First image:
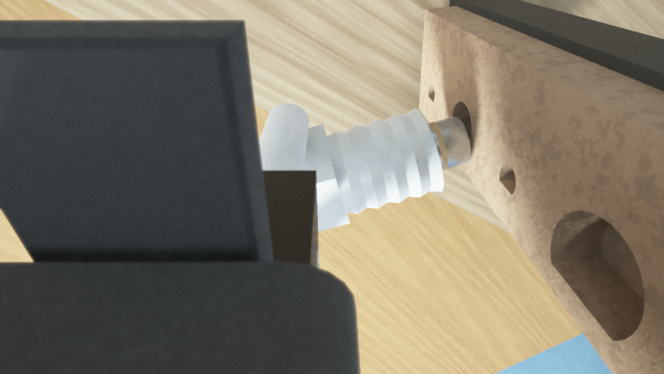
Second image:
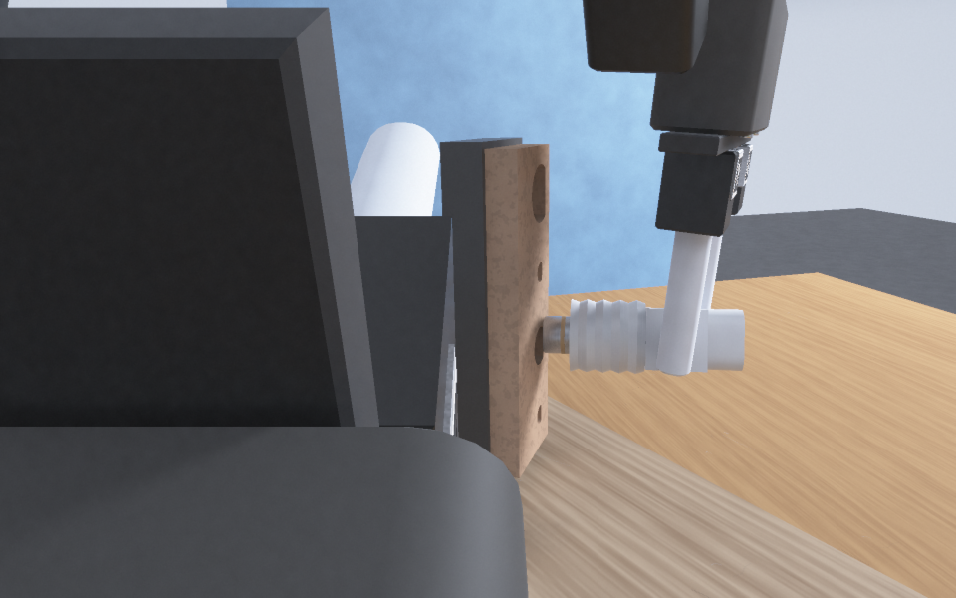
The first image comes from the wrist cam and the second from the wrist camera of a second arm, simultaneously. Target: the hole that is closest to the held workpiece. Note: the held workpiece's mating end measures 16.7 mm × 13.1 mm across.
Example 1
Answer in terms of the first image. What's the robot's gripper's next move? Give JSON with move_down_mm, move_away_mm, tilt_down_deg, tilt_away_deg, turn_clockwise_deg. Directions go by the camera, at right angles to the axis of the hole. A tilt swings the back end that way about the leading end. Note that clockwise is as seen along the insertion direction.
{"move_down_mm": -4.3, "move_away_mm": 2.9, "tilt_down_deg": -9, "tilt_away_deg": -4, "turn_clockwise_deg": -16}
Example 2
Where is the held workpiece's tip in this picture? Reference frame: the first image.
(461, 139)
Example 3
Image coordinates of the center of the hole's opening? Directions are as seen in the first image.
(461, 127)
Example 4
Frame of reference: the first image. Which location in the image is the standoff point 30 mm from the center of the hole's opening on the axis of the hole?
(374, 136)
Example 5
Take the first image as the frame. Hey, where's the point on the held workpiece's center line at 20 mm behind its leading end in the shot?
(403, 155)
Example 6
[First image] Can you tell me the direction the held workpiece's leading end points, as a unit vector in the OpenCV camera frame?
[0.96, -0.26, -0.06]
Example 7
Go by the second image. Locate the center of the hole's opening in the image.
(540, 345)
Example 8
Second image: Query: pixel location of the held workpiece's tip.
(544, 334)
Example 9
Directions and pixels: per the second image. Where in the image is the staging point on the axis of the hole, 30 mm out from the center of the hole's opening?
(606, 352)
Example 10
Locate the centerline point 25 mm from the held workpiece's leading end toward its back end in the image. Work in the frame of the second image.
(600, 336)
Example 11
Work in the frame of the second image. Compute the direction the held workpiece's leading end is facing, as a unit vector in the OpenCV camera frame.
[-0.98, -0.02, 0.20]
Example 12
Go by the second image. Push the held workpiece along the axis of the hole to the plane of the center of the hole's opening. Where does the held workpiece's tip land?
(541, 334)
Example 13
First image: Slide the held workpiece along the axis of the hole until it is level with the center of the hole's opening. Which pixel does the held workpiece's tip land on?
(465, 139)
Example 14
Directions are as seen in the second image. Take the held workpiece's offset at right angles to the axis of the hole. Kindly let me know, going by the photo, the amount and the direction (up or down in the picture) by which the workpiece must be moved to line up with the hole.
Down, 5.1 mm
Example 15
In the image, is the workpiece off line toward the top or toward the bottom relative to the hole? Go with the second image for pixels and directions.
Toward the top
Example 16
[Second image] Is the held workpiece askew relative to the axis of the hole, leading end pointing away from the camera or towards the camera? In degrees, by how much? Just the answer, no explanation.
9 degrees towards
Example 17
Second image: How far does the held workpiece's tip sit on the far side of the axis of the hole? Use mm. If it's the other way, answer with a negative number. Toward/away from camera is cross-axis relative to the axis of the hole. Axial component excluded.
0.7
